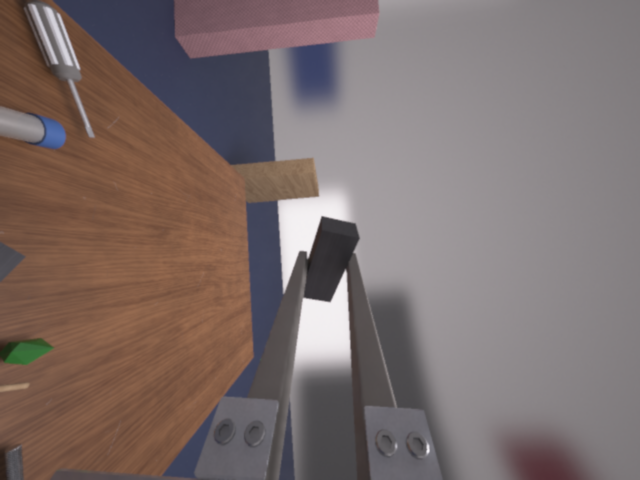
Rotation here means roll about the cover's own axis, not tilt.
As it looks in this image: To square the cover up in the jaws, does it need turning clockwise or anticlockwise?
Anticlockwise
